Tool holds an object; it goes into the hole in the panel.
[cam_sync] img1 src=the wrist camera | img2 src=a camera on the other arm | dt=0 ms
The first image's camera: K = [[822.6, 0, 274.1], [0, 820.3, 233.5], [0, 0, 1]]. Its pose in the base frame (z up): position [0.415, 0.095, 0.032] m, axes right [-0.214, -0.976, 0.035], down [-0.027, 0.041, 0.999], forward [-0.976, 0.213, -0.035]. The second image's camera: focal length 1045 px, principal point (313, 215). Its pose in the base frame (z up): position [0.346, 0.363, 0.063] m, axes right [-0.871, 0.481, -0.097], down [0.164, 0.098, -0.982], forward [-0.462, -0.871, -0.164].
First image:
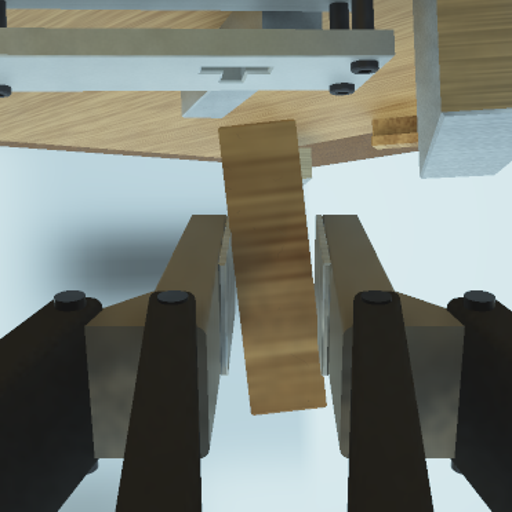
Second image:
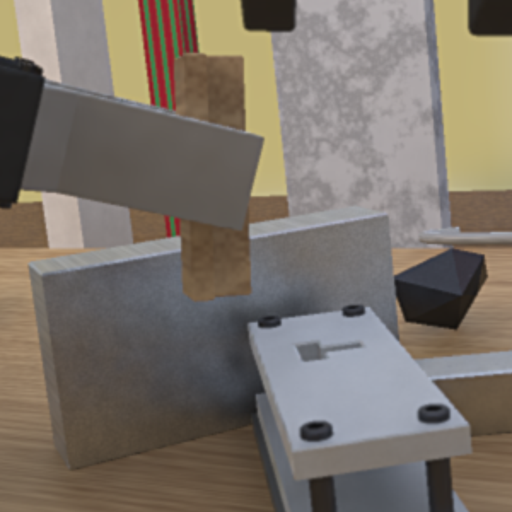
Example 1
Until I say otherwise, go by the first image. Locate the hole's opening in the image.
(233, 75)

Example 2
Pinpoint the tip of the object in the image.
(257, 125)

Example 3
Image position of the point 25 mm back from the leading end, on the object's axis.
(270, 246)

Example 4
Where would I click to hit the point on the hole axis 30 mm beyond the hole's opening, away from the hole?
(238, 202)

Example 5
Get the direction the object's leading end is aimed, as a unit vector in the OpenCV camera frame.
[-0.11, -0.99, -0.06]

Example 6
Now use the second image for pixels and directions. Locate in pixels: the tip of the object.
(218, 295)

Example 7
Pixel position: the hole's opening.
(330, 347)

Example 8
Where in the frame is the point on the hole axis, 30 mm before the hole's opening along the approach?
(318, 228)

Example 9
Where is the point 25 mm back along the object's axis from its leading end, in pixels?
(215, 192)

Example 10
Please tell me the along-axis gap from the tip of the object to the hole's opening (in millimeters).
16

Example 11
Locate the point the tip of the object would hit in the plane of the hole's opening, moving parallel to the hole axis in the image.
(226, 360)

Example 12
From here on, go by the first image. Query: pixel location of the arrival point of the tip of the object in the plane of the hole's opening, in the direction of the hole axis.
(254, 46)

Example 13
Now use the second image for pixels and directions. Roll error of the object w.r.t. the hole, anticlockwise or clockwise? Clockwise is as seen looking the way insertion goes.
Anticlockwise

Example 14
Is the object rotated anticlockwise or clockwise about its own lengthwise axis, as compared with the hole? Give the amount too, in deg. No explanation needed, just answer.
7.9 degrees anticlockwise

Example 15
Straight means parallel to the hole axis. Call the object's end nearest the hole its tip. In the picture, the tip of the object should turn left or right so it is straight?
right

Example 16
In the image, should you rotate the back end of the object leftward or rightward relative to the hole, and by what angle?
Leftward, 4.2°

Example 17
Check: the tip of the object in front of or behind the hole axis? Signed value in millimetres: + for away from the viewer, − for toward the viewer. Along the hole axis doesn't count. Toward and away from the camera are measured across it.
0

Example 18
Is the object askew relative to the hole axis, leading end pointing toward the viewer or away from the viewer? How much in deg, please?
5.5 degrees toward

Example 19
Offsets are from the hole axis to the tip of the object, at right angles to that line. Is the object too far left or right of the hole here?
left

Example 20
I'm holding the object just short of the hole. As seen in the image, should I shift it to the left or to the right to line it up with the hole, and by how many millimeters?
To the right, 26 mm

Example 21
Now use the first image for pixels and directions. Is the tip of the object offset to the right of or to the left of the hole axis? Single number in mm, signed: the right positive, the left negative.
5
